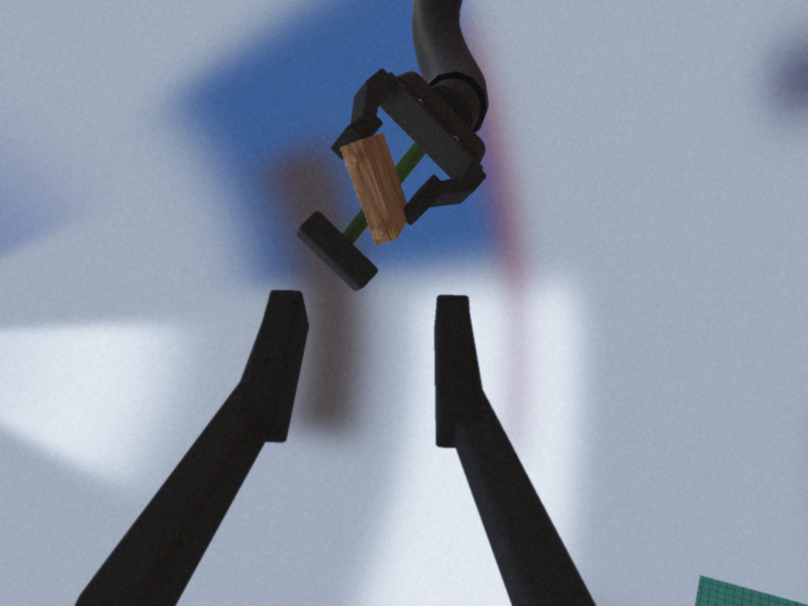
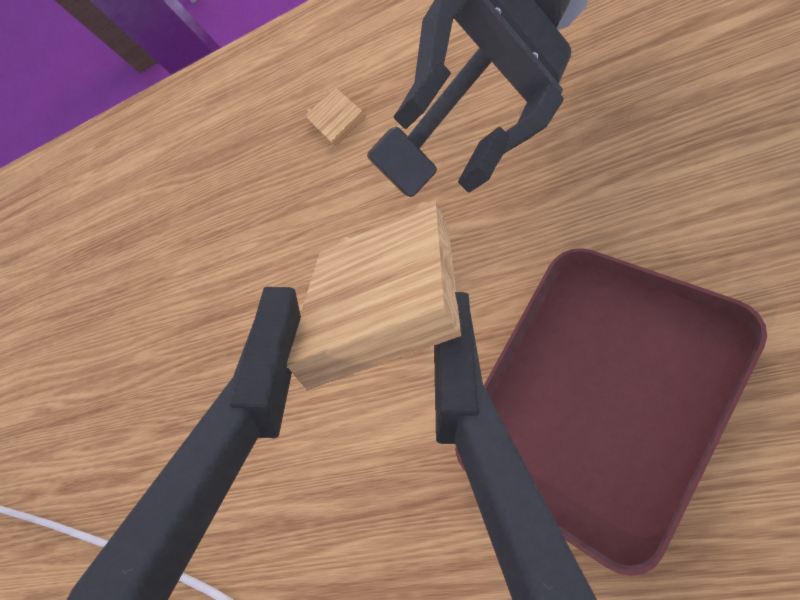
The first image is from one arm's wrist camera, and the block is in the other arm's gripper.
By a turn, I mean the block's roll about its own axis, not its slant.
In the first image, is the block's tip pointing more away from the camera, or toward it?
Toward

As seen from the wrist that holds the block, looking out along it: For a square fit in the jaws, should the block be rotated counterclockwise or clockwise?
Clockwise
